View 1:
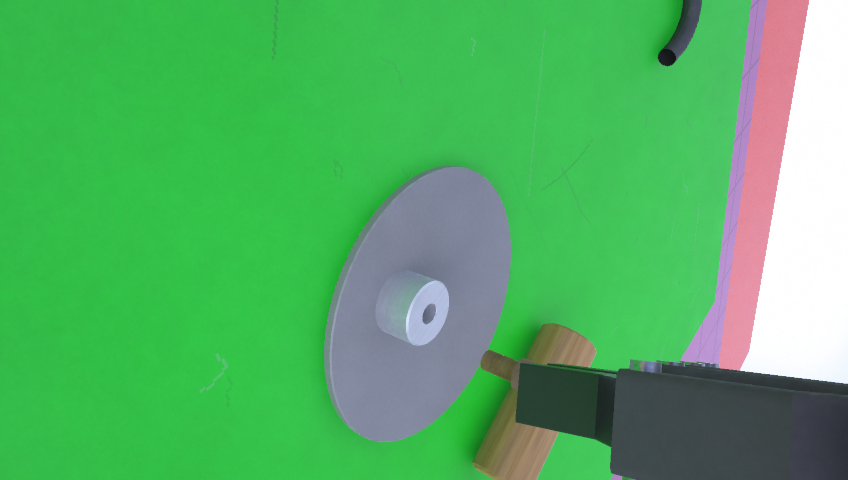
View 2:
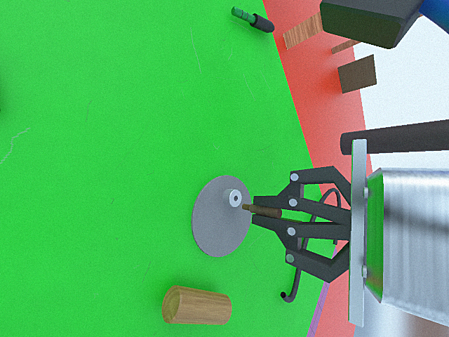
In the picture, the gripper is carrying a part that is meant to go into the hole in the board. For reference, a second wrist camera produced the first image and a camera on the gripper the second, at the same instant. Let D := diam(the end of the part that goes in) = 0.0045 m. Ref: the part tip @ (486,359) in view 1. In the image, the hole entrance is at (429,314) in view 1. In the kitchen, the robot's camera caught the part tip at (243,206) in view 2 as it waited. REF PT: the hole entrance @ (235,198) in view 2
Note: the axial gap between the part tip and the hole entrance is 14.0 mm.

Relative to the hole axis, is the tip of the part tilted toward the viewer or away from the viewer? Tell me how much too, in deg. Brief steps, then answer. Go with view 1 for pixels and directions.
Tip at (486,359)
10 mm back along its center line: (527,376)
If it were straight, that would be at (527,376)
The difference has a component of 0.0 px away from the viewer
At about 1.97 px/mm, that's 0.0 / 1.97 = 0.0 mm
Its rear end leans asin(0.0 / 10) = 0° that way
Final answer: 0°
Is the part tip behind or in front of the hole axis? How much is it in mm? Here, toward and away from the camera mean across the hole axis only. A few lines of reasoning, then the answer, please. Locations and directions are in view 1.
View 1: tip at (486,359), hole at (429,314)
View 2: tip at (243,206), hole at (235,198)
Let g be the gap along the axis, d the offset away from view 1's camera, and s the offset downward in view 1
s ≈ 4.4 mm
In view 1 it looks 14.7 mm out along the axis: 0.84 g + 0.54 d - 0.01 s = 14.7
In view 2 it looks 5.2 mm across the axis (down is positive): 1.0 d - 0.08 s = 5.2
Solving: g = 14.0 mm, d = 5.6 mm
Final answer: Behind, 5.6 mm
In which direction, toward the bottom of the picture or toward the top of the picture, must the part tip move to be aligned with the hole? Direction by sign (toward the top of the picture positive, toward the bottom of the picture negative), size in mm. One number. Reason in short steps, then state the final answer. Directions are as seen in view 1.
Tip at (486,359), hole at (429,314)
Gap along the axis ≈ 14.0 mm
Pushed straight in, it lands at (434,337)
Its miss has a component of 19.8 px toward the bottom of the picture
Scale that way ≈ 4.54 px/mm
Offset = 19.8 / 4.54 = 4.4 mm
Final answer: 4.4
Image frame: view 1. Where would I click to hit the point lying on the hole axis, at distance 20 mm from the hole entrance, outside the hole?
(507,345)
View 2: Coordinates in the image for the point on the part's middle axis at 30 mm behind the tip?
(278,213)
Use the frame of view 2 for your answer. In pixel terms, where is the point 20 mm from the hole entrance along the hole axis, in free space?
(254,201)
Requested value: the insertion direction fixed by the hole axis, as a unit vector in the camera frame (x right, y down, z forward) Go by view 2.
[-0.67, 0.01, 0.74]
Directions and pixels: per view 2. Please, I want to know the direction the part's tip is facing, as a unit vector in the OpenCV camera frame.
[-0.67, 0.01, 0.74]
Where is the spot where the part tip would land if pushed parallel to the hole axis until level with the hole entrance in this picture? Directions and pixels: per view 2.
(231,204)
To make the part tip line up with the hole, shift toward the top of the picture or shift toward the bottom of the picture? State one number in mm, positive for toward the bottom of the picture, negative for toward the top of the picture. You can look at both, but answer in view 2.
-5.3
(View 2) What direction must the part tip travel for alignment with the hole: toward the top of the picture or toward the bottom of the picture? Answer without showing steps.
Up
